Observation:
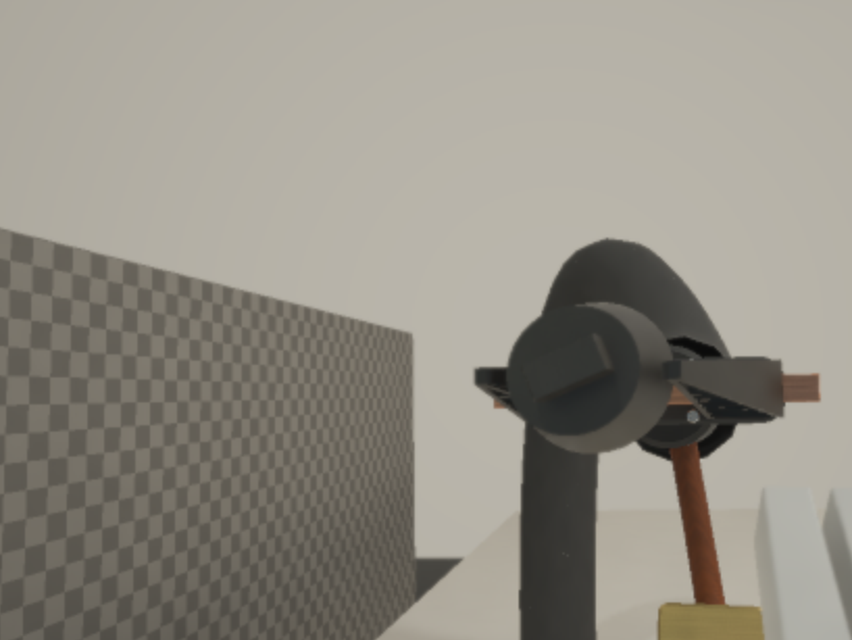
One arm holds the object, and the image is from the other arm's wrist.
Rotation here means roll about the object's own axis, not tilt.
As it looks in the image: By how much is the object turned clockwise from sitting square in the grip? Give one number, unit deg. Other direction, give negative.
-21
